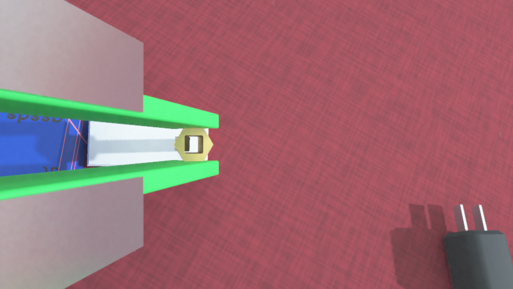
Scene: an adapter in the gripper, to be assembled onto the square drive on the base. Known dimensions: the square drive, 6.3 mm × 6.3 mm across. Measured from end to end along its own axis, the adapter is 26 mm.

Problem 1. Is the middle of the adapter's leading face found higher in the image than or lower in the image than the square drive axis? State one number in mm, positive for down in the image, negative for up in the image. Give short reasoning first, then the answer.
Leading end at (190, 144), square drive at (182, 143)
Gap along the axis ≈ 0.4 mm
Pushed straight on, it lands at (190, 144)
Its miss has a component of 0.6 px down in the image
Scale that way ≈ 2.3 px/mm
Offset = 0.6 / 2.3 = 0.3 mm
Final answer: 0.3
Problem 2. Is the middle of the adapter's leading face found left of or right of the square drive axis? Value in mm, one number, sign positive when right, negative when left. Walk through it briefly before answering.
Leading end at (190, 144), square drive at (182, 143)
Gap along the axis ≈ 0.4 mm
Pushed straight on, it lands at (190, 144)
Its miss has a component of 7.7 px right
Scale that way ≈ 2.34 px/mm
Offset = 7.7 / 2.34 = 3.3 mm
Final answer: 3.3
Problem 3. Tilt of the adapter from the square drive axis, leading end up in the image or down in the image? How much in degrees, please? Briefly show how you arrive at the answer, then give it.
Leading end at (190, 144)
20 mm back along its center line: (193, 144)
If it were straight, that would be at (190, 143)
The difference has a component of 0.8 px down in the image
At about 2.63 px/mm, that's 0.8 / 2.63 = 0.3 mm
Its back end leans asin(0.3 / 20) = 1° that way, so its leading end points up in the image
Final answer: 1 degree up
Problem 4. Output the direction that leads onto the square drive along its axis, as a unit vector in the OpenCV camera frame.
[-0.20, 0.02, 0.98]
